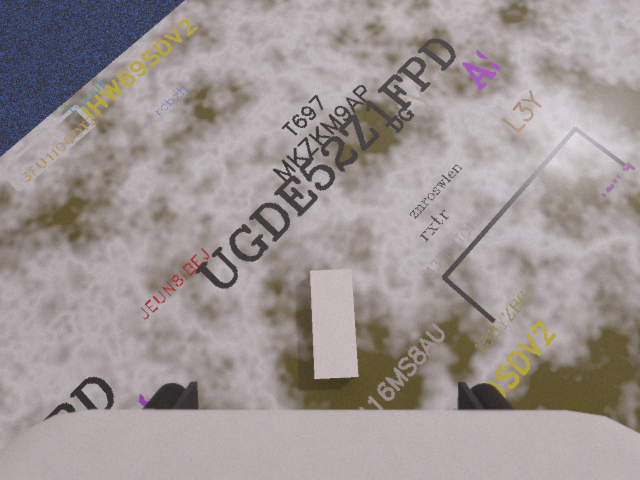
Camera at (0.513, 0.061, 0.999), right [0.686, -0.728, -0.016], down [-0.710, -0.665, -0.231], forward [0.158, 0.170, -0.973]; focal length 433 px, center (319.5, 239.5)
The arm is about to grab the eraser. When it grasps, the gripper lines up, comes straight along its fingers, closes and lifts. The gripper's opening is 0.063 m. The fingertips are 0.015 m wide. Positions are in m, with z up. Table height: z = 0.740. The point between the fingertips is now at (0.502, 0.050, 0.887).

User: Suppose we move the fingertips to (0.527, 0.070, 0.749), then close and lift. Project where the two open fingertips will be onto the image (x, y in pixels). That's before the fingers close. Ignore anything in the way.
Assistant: (277, 314) and (388, 314)

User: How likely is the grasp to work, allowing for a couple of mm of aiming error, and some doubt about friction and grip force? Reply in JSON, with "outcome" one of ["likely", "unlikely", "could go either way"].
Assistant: {"outcome": "likely"}

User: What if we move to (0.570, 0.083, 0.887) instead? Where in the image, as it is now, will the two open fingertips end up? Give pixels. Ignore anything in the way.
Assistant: (296, 138) and (520, 137)

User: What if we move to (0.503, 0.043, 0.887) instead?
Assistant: (222, 428) and (482, 429)
